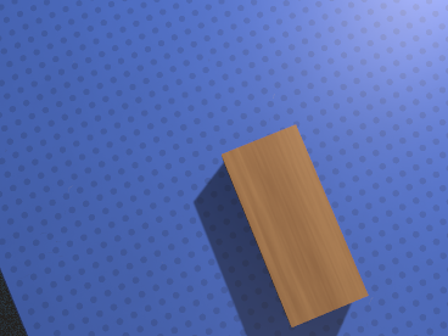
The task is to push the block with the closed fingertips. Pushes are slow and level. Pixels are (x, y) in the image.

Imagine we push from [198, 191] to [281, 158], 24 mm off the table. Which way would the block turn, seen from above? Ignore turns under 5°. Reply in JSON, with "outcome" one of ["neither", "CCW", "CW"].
{"outcome": "CW"}
